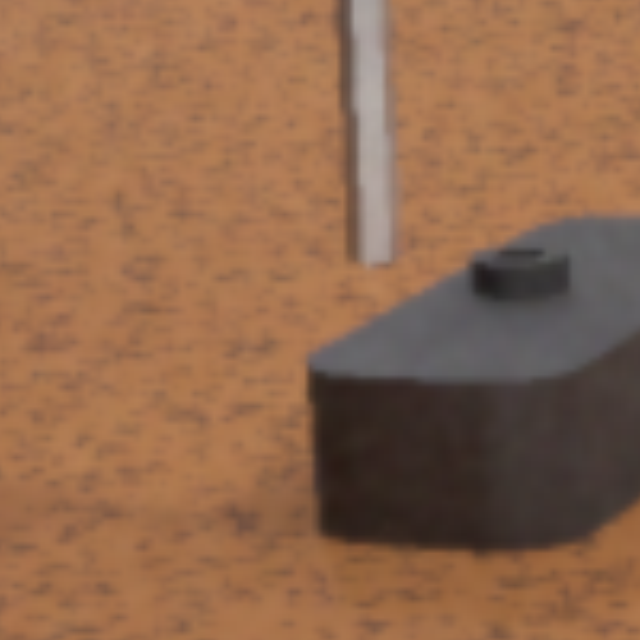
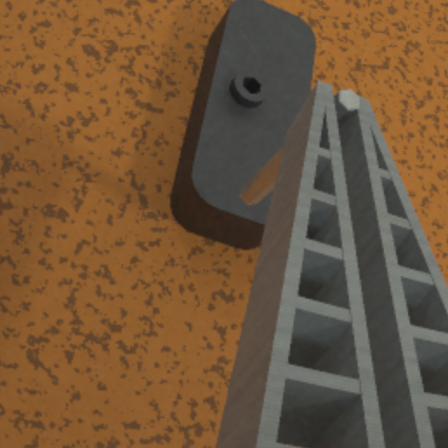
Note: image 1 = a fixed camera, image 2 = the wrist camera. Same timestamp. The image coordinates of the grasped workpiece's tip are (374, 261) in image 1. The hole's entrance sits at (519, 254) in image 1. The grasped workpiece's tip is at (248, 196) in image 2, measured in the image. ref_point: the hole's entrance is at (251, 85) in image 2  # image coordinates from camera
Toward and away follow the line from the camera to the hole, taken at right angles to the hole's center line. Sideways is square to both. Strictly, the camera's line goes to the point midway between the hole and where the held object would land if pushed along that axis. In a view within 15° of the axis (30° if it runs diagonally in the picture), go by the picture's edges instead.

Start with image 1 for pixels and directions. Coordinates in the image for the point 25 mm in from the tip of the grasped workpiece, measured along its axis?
(365, 27)
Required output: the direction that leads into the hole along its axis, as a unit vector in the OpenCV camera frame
[0.05, 0.95, 0.31]
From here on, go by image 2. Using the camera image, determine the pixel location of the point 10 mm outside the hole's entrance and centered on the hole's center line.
(266, 67)
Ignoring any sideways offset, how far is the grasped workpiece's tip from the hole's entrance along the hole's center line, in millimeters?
9 mm
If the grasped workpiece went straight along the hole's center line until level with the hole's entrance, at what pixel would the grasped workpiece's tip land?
(235, 209)
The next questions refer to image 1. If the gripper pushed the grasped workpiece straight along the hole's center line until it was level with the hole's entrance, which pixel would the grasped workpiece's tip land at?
(379, 343)
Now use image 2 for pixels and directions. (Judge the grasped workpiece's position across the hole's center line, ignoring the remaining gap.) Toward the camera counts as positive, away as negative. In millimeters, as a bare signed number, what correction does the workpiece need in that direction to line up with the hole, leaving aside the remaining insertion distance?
-38
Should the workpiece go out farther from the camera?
Yes
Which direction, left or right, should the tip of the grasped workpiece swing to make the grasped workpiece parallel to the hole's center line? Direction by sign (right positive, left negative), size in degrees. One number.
1
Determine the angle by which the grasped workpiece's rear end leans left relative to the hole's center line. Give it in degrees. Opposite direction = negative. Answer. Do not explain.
-1
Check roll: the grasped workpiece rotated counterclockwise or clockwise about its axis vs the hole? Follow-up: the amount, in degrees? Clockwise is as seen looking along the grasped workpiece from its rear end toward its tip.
Hard to tell from this view: somewhere between 22° clockwise and 6° counterclockwise. I'd look again from closer, or from another side.
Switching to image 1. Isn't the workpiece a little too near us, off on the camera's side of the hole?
Yes
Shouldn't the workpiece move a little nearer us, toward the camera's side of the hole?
No
